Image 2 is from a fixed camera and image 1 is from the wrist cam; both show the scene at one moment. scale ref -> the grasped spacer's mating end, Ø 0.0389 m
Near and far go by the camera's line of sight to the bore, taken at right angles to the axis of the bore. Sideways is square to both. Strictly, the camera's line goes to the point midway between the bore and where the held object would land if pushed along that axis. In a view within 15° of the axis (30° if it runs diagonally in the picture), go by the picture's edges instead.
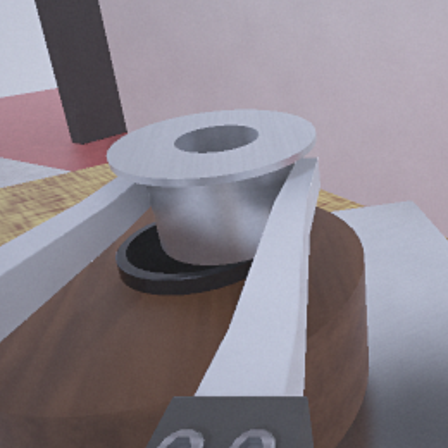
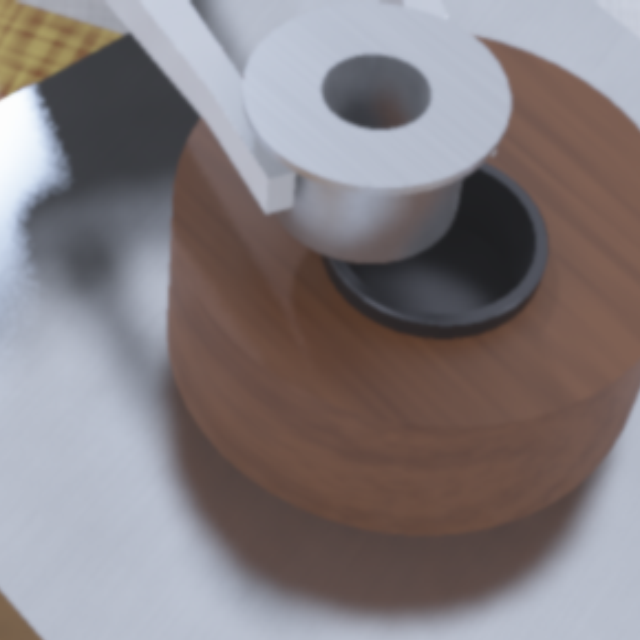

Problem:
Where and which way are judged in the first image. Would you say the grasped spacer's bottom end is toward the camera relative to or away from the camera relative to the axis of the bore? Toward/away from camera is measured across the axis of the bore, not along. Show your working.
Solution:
The first image: bottom at (233, 226), bore at (201, 237)
The second image: bottom at (363, 193), bore at (435, 233)
Let g be the gap along the axis, d the offset away from the first image's camera, and s the offset to the right in the first image
s ≈ 9.3 mm
In the first image it looks 1.3 mm out along the axis: 0.9 g + 0.43 d - 0.01 s = 1.3
In the second image it looks -16.4 mm across the axis (right is positive): 0.85 d - 0.53 s = -16.4
Solving: g = 8.0 mm, d = -13.5 mm
=> toward

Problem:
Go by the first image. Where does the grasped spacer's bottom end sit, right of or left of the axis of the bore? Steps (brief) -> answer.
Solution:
Bottom at (233, 226), bore at (201, 237)
Gap along the axis ≈ 8.0 mm
Pushed straight in, it lands at (237, 250)
Its miss has a component of 32.6 px right
Scale that way ≈ 3.49 px/mm
Offset = 32.6 / 3.49 = 9.3 mm
=> right

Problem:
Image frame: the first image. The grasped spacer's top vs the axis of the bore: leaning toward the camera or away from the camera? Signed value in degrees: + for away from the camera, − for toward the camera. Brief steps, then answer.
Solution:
Bottom at (233, 226)
20 mm back along its center line: (222, 164)
If it were straight, that would be at (223, 162)
The difference has a component of 1.4 px toward the camera
At about 1.12 px/mm, that's 1.4 / 1.12 = 1.2 mm
Its top leans asin(1.2 / 20) = 3° that way, so its bottom points away from the camera
=> -3

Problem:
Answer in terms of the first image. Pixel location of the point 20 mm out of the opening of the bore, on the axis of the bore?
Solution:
(191, 178)

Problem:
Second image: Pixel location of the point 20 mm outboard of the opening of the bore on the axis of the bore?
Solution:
(450, 168)

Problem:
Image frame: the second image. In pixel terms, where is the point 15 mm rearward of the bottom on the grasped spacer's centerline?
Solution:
(370, 140)

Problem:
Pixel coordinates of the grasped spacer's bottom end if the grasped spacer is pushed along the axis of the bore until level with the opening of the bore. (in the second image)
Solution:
(359, 219)

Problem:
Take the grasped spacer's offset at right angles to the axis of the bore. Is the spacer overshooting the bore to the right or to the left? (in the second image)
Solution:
left

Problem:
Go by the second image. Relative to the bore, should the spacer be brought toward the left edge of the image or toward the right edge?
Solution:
It should be brought toward the right edge.
